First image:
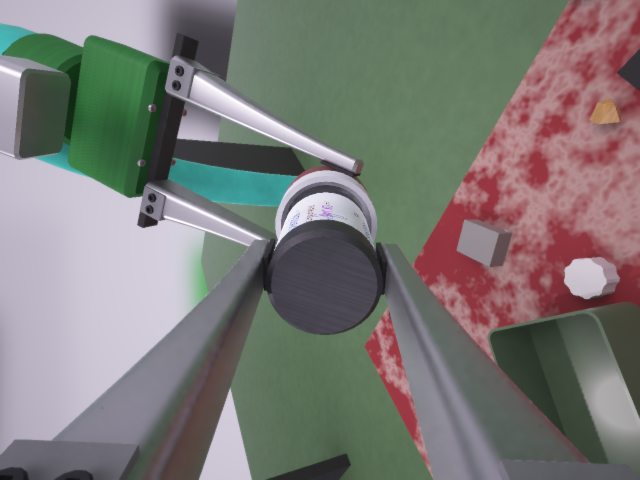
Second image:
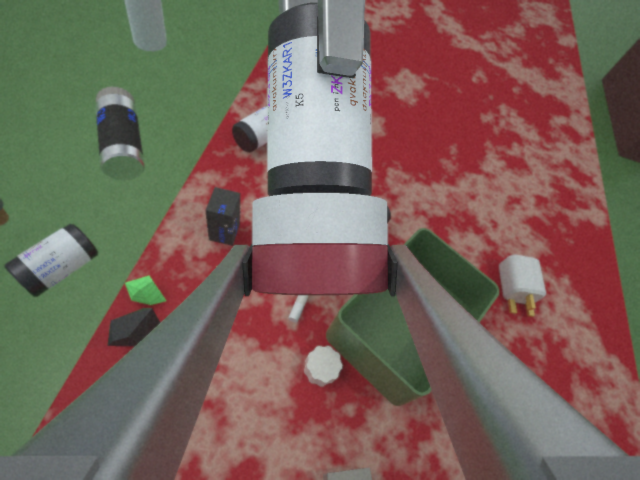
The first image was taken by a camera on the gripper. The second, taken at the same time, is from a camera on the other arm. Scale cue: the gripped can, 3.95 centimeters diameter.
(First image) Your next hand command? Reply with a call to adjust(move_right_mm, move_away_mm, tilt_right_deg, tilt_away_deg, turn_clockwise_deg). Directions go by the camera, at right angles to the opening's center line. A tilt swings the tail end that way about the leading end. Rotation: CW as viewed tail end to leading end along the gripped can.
adjust(0.0, 0.0, 0, 0, 0)
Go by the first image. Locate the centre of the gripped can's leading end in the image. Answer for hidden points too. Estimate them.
(326, 227)
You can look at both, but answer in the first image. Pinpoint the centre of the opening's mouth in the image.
(326, 226)
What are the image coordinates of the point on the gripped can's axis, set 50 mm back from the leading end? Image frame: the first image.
(324, 268)
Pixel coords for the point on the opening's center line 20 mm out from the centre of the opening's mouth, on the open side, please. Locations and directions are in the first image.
(325, 240)
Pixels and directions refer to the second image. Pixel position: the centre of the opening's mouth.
(319, 204)
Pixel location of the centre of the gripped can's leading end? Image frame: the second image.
(319, 199)
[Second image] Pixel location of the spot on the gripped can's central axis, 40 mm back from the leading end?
(319, 96)
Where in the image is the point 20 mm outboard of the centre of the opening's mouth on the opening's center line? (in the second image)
(319, 152)
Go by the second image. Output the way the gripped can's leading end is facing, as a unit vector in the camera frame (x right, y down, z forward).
[0.00, 1.00, -0.05]
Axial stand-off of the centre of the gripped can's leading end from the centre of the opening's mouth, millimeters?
1.7 mm
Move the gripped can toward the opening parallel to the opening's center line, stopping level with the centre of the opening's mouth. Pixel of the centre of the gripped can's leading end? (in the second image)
(319, 204)
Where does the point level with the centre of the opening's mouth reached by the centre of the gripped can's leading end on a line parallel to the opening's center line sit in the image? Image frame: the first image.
(326, 226)
